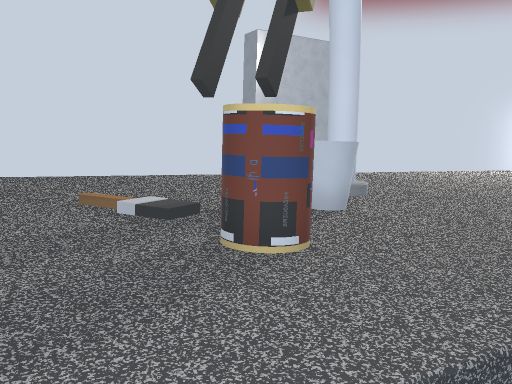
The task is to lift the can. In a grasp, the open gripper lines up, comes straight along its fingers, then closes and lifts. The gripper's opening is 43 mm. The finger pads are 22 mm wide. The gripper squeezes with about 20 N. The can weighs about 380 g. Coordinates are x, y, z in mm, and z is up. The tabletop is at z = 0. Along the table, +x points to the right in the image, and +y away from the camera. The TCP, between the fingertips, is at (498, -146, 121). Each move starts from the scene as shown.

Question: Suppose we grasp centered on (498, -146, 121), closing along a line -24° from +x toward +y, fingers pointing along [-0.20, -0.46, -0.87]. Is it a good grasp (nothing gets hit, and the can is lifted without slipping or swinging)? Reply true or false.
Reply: false

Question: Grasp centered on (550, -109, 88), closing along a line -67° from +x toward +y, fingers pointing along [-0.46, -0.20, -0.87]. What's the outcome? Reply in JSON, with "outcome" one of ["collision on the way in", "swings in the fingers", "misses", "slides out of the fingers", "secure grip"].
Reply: {"outcome": "collision on the way in"}

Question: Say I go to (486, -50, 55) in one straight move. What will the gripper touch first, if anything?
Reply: The can
